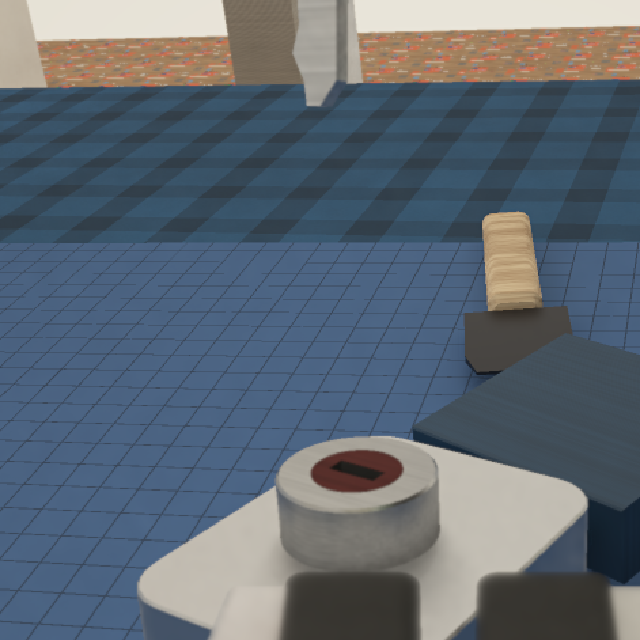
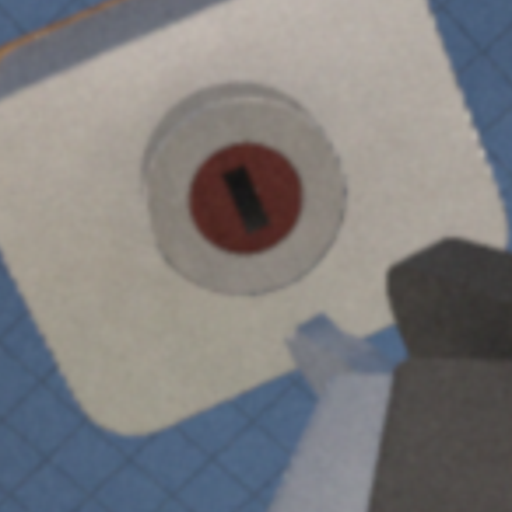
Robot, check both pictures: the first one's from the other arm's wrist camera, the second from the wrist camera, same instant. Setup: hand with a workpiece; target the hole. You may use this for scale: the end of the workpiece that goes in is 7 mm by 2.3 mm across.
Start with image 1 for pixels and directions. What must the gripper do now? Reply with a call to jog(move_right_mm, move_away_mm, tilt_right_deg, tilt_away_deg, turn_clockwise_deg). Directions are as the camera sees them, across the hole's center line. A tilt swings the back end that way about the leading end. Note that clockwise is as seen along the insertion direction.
jog(1.9, -0.9, -4, -13, -1)
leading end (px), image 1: (319, 106)
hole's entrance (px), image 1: (356, 470)
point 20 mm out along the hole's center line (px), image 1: (348, 336)
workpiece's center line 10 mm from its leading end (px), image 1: (319, 21)
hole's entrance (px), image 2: (246, 199)
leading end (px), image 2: (301, 342)
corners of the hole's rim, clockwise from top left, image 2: (220, 173), (245, 163), (271, 224), (247, 234)
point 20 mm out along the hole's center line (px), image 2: (268, 251)
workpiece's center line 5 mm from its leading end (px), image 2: (321, 354)
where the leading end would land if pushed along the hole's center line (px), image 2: (235, 184)
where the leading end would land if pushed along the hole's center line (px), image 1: (343, 468)
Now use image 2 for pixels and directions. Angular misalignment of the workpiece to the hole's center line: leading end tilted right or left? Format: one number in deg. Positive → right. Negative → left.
-12
